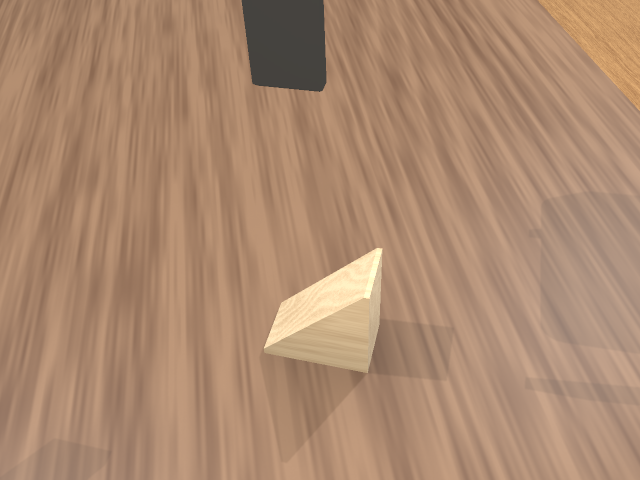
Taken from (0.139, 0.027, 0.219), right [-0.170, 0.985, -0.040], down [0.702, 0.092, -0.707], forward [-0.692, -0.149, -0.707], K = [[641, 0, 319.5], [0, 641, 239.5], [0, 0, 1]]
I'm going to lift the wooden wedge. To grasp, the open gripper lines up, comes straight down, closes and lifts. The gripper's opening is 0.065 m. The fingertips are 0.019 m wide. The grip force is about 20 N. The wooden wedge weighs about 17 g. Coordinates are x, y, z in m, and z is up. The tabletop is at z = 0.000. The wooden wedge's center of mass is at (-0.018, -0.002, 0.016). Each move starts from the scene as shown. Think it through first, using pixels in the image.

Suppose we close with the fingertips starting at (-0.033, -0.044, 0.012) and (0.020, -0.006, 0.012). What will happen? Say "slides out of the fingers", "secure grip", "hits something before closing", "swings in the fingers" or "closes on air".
Open fingertips: (245, 284) and (310, 403)
Their height above the table: 0.012 m
Way in: clear.
The fingers overlap it by 0.010 m from their tips.
They meet a corner or a slope.
That's too steep for friction to hold.
Answer: slides out of the fingers

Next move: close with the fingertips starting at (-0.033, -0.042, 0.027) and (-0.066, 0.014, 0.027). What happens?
Open fingertips: (245, 260) and (388, 218)
Their height above the table: 0.027 m
Way in: clear.
Between the pads: nothing. They close 0.012 m to the side of it.
Answer: The fingers miss it, and close on air.
